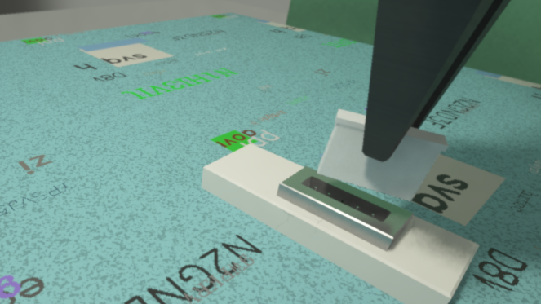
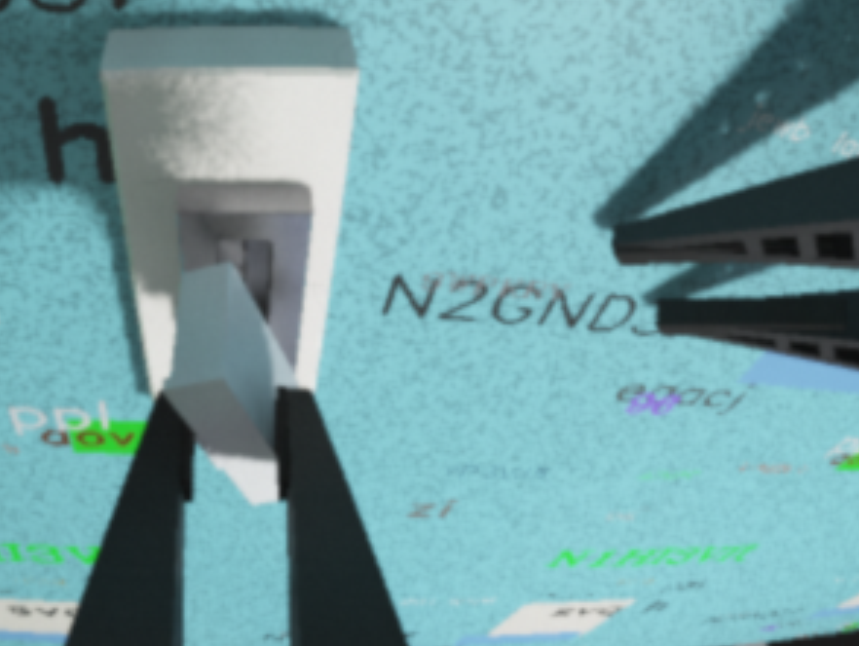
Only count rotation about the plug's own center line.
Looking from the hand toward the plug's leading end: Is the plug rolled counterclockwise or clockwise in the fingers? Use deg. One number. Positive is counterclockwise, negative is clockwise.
22
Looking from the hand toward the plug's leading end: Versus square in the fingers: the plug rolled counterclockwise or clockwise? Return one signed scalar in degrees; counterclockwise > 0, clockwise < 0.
22
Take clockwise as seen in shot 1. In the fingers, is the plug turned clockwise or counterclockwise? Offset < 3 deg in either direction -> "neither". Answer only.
Counterclockwise
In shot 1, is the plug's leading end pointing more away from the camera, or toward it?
Away
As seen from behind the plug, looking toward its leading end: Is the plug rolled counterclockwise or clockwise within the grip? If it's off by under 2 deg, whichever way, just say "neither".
Counterclockwise
